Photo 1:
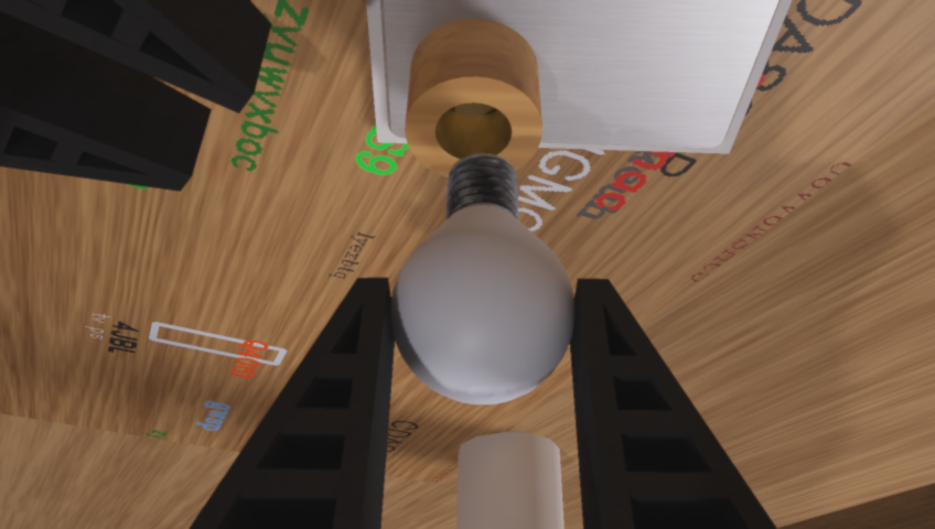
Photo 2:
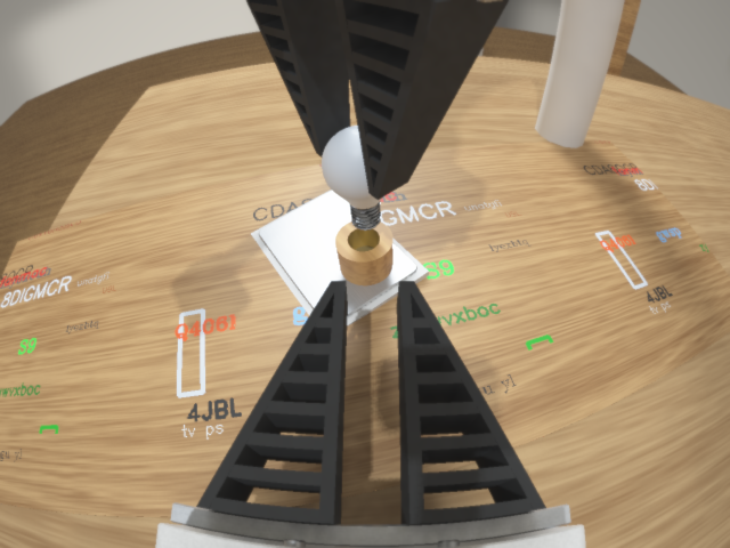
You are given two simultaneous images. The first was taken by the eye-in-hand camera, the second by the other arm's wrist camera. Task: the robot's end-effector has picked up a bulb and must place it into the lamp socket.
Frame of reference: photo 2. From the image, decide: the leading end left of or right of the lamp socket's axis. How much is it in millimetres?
right, 2.0 mm
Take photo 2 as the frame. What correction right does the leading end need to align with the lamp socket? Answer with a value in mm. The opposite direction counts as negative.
-2.0
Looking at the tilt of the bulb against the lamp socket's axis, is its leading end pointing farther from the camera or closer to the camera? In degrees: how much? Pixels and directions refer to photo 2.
0°
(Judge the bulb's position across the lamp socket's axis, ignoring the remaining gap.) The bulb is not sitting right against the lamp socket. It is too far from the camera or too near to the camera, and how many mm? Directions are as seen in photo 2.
Too far from the camera, by 3.5 mm.
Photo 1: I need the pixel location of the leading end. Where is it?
(482, 177)
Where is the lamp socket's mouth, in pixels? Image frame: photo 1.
(473, 132)
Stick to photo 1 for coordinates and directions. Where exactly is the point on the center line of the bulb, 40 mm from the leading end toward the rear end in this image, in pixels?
(482, 350)
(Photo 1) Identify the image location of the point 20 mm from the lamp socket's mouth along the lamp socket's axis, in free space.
(472, 206)
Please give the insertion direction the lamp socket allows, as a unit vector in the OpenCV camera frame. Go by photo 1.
[0.01, -0.78, 0.62]
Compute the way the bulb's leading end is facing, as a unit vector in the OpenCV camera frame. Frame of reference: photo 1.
[0.01, -0.78, 0.62]
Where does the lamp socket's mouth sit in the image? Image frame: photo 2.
(363, 239)
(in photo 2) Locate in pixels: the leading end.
(366, 220)
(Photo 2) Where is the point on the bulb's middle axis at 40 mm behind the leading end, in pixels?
(359, 148)
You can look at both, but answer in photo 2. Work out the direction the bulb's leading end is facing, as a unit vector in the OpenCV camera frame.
[0.07, 0.59, 0.80]
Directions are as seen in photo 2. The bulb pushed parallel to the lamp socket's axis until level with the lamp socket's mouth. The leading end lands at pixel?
(367, 233)
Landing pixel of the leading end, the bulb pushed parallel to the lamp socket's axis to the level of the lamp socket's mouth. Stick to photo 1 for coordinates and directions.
(482, 146)
